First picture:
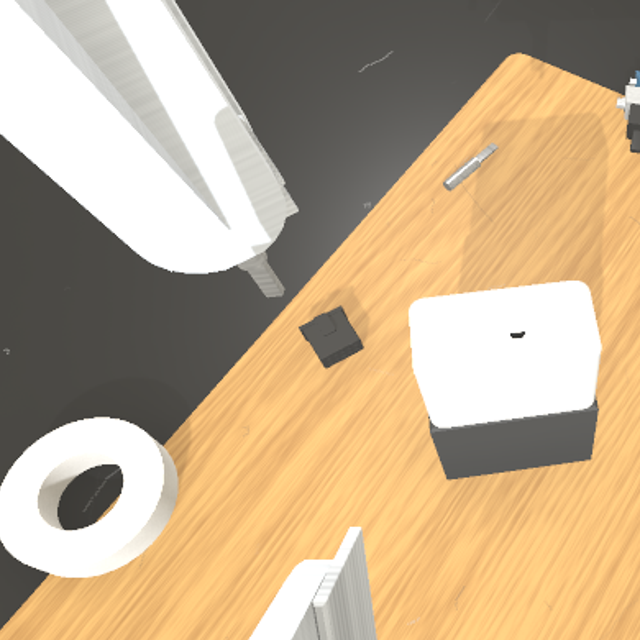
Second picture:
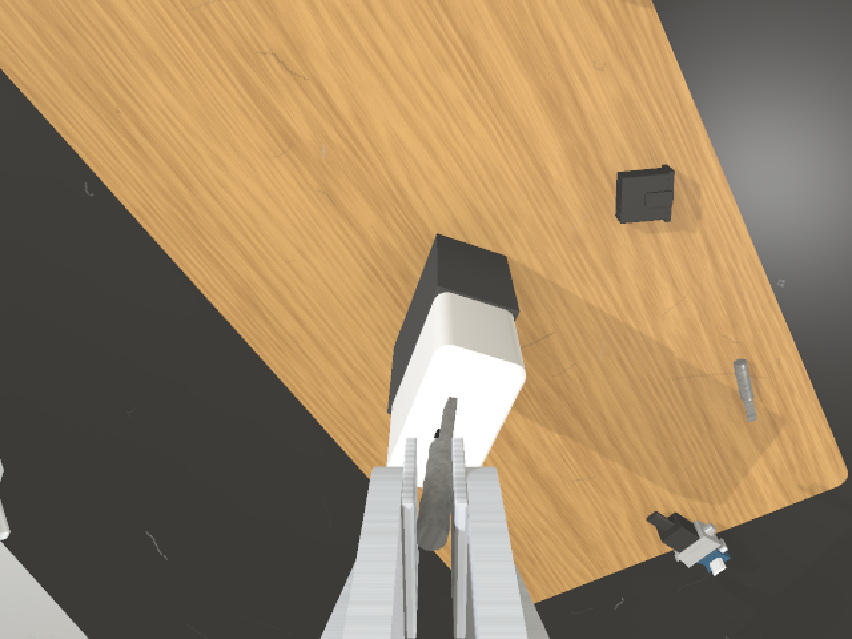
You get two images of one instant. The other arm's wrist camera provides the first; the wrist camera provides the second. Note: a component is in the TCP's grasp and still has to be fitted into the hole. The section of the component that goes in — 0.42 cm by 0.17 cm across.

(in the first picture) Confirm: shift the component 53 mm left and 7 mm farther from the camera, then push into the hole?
Not yet. That move goes the wrong way. Swing the component's back end 6.2° farther from the camera, pivoting on its leading end. Move the component 53 mm right and 7 mm farther from the camera. Then push it straight in.
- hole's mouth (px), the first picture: (517, 335)
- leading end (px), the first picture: (274, 293)
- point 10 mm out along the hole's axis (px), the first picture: (516, 317)
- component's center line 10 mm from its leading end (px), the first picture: (258, 269)
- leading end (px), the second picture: (450, 404)
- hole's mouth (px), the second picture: (438, 434)
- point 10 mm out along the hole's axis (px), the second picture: (438, 455)
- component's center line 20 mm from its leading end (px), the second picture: (440, 473)
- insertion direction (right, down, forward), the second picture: [0.01, -0.49, 0.87]
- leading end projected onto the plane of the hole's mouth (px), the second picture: (445, 277)
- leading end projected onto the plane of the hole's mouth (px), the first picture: (342, 407)
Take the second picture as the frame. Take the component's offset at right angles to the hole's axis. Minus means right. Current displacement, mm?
-3 mm
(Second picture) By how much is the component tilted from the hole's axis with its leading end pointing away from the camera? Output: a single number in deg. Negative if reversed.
1.9
